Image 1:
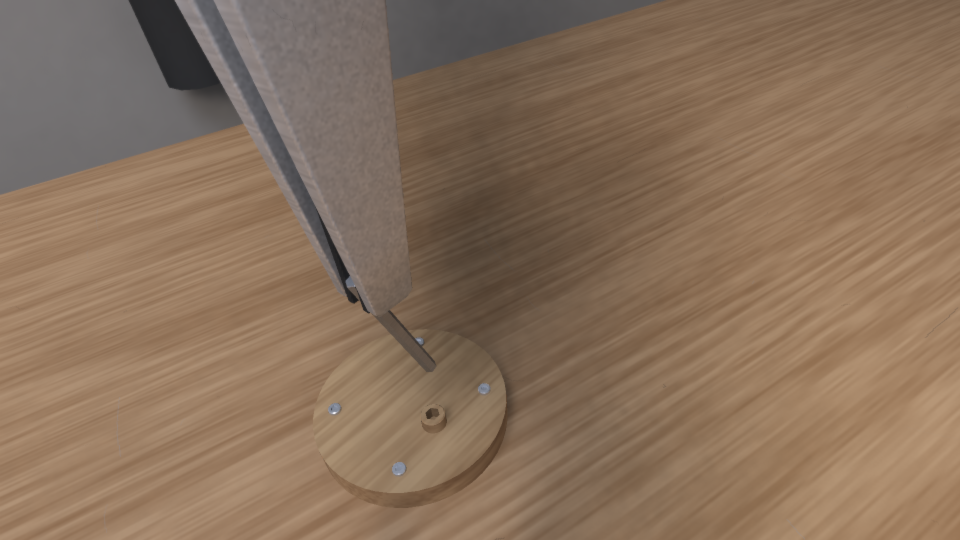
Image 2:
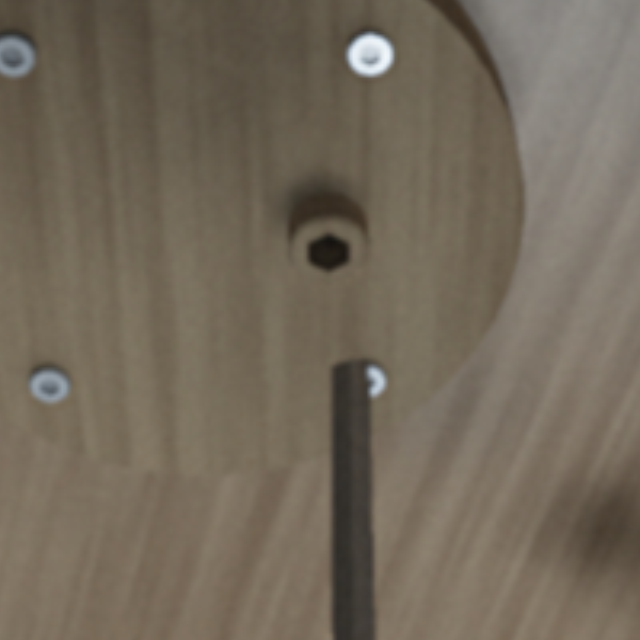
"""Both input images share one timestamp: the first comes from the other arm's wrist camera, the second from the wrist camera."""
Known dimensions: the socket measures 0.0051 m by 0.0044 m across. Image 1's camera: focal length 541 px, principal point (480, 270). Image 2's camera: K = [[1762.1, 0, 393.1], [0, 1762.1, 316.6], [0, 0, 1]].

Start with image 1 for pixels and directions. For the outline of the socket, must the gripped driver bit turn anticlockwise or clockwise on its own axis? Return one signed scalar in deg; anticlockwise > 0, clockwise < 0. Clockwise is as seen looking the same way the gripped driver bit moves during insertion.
-1
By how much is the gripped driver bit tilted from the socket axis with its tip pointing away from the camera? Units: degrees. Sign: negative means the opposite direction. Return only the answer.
+10
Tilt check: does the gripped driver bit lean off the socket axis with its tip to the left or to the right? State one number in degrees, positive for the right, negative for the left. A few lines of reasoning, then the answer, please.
Tip at (430, 366)
30 mm back along its center line: (389, 321)
If it were straight, that would be at (416, 297)
The difference has a component of 31.1 px to the left
At about 3.68 px/mm, that's 31.1 / 3.68 = 8.5 mm
Its tail end leans asin(8.5 / 30) = 16° that way, so its tip points to the right
Answer: +16
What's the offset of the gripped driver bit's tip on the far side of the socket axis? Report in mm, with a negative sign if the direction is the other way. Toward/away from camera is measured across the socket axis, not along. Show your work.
Image 1: tip at (430, 366), socket at (432, 413)
Image 2: tip at (350, 370), socket at (328, 253)
Let g be the gap along the axis, d the offset away from image 1's camera, and s the offset to the right in image 1
s ≈ 2.8 mm
In image 1 it looks 14.1 mm out along the axis: 0.58 g + 0.81 d - 0.01 s = 14.1
In image 2 it looks 11.1 mm out along the axis: 0.54 g - 0.49 d - 0.69 s = 11.1
Solving: g = 24.2 mm, d = 0.1 mm
Answer: +0.1
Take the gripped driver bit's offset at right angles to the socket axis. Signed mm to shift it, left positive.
2.8 mm
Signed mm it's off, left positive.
-2.8 mm
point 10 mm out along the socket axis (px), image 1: (428, 396)
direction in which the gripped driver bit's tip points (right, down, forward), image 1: [0.30, 0.55, 0.78]
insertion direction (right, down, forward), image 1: [0.07, 0.76, 0.65]
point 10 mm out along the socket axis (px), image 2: (330, 306)
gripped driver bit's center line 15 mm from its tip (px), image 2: (352, 509)
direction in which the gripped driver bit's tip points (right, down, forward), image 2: [-0.03, -0.80, 0.59]
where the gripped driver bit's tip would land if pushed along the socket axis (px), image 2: (343, 234)
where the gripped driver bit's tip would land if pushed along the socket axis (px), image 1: (440, 411)
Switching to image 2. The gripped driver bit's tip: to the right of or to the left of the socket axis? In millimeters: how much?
right, 1.6 mm
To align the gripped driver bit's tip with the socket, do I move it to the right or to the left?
left
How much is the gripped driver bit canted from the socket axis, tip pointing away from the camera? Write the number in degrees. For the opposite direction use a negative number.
-19
